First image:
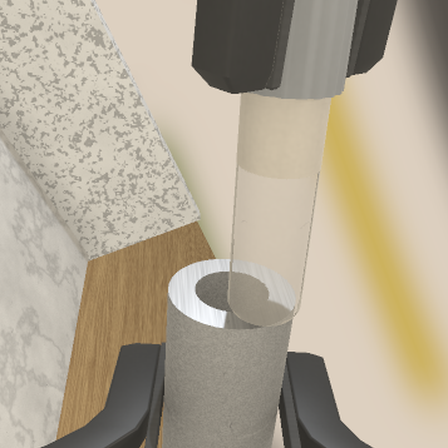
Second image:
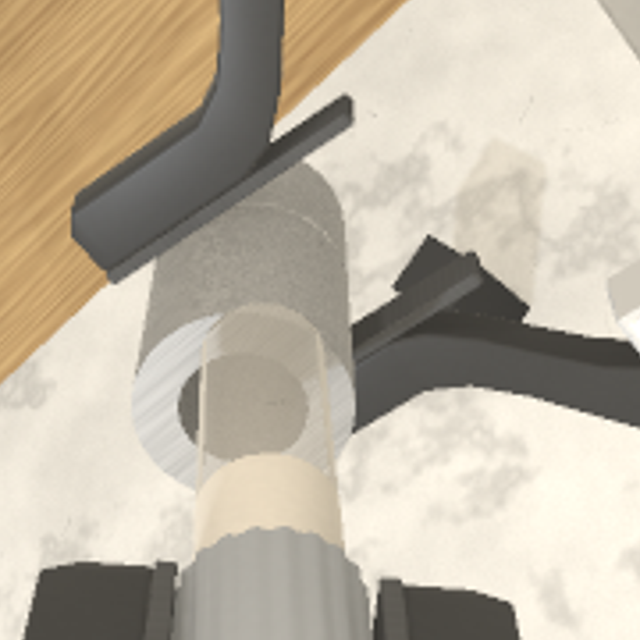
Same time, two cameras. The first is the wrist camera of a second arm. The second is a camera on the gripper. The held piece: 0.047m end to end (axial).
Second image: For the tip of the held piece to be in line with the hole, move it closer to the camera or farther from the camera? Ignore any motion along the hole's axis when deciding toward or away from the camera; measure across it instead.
Farther

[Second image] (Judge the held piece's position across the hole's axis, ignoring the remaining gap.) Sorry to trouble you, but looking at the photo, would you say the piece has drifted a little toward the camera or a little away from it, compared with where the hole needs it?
toward

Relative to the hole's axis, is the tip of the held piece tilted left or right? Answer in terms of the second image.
Left
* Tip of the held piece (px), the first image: (263, 306)
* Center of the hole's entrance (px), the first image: (232, 290)
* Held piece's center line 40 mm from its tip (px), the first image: (293, 21)
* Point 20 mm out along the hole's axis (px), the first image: (243, 173)
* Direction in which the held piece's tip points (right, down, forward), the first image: [-0.05, 0.88, 0.47]
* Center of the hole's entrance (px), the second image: (243, 409)
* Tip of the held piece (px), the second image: (262, 350)
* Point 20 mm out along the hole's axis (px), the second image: (235, 551)
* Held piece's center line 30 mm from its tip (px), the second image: (269, 577)
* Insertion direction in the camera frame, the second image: [-0.01, -0.45, 0.89]
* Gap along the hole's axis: 1 mm
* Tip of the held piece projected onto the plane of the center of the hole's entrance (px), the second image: (263, 343)
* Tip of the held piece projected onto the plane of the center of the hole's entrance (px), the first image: (262, 313)
